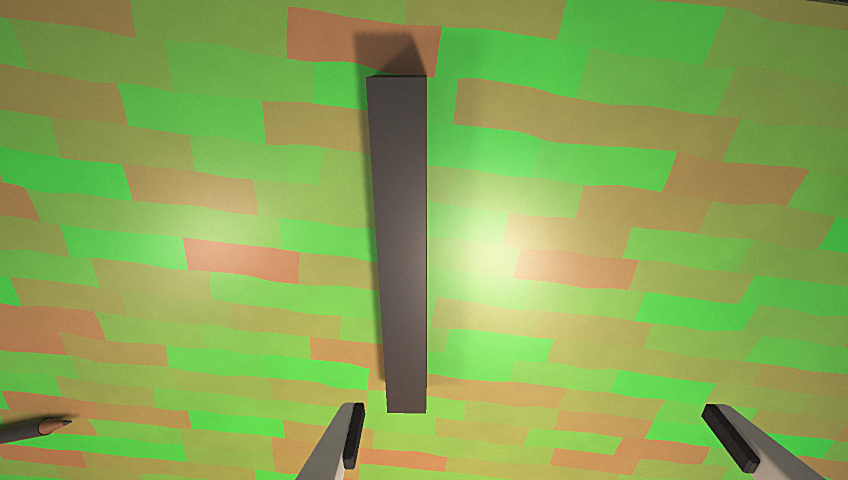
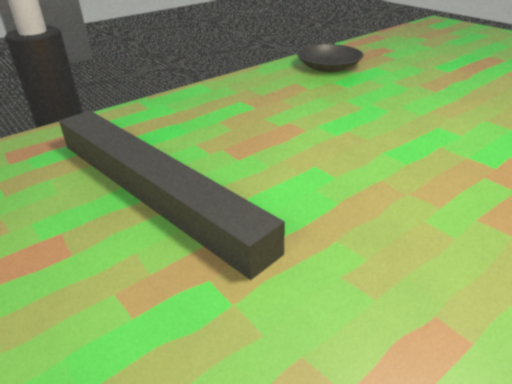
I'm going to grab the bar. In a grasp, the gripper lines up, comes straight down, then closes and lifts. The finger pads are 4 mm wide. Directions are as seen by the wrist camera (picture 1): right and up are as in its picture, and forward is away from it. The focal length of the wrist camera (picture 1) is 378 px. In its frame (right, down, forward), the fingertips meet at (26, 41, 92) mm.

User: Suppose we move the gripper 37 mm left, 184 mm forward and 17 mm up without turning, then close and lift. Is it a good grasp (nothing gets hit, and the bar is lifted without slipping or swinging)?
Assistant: Yes.

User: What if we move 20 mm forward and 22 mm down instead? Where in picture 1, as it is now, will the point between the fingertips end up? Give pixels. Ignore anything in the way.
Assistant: (511, 452)

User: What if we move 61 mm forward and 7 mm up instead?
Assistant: (488, 324)

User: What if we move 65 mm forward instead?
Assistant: (486, 338)

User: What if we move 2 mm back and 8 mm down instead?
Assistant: (533, 445)

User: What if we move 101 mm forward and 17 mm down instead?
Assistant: (474, 354)

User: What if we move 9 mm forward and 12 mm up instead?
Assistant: (521, 347)
